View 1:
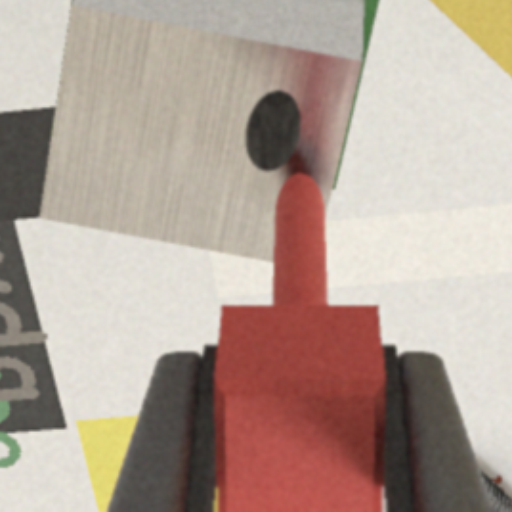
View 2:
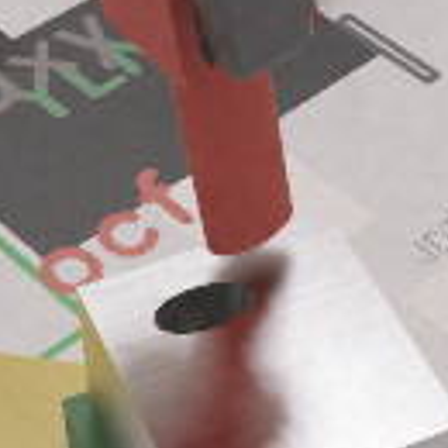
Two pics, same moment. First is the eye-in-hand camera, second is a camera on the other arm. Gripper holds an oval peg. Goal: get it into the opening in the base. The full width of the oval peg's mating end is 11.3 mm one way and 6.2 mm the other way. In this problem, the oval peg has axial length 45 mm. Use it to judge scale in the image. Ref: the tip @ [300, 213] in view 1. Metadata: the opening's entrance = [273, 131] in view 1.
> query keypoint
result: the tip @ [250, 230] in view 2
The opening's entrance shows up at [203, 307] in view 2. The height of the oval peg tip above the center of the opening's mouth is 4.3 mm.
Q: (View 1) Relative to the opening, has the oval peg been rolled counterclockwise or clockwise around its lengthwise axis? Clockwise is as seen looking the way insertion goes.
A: Counterclockwise
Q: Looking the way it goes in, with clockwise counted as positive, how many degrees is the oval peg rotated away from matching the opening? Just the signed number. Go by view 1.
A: -11
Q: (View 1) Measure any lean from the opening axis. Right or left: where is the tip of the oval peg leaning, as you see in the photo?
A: left
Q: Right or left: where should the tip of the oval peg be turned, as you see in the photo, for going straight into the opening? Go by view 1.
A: right
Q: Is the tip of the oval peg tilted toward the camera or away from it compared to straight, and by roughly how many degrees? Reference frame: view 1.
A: Away from the camera, 6°
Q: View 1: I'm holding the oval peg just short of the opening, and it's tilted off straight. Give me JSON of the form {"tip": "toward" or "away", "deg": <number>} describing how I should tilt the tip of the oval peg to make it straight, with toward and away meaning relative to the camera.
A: {"tip": "toward", "deg": 6}
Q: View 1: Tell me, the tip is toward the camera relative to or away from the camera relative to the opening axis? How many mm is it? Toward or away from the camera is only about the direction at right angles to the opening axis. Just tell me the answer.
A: 8.5 mm away
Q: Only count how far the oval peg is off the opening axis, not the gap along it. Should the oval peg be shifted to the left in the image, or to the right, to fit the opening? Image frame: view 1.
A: It should be shifted to the left.
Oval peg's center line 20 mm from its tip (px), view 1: [300, 307]
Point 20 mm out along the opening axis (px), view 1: [260, 231]
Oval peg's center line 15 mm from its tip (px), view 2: [232, 136]
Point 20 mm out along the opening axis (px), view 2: [197, 181]
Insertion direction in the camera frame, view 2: [-0.04, 0.72, 0.70]
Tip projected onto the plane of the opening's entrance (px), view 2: [250, 255]
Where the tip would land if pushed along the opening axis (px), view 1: [301, 192]
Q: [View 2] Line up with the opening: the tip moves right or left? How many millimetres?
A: 5.6 mm left
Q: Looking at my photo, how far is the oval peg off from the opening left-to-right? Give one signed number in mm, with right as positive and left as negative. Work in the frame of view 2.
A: +5.6 mm
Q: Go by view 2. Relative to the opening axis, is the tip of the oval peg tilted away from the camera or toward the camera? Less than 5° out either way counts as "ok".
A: ok
